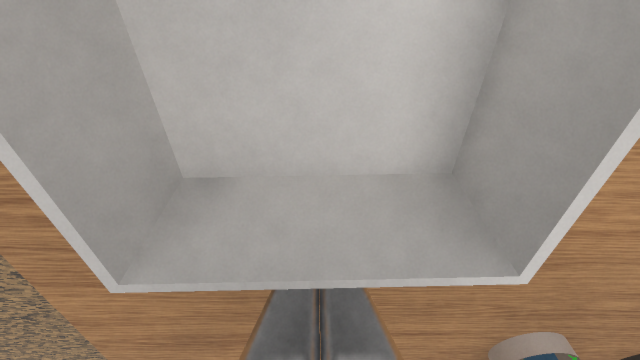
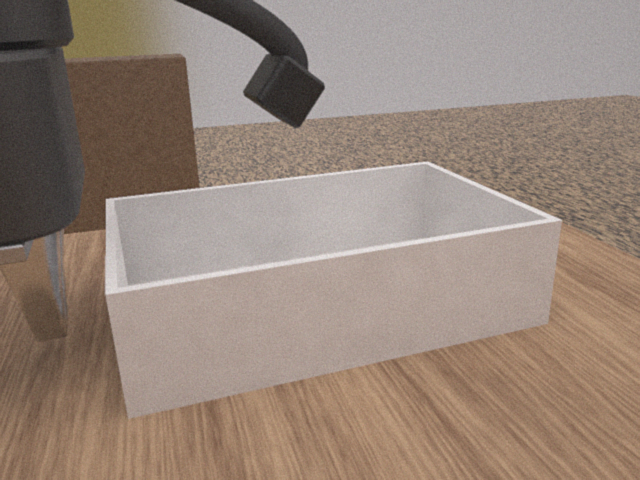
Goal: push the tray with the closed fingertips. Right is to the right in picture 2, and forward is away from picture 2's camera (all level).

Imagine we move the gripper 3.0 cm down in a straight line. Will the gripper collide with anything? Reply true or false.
true
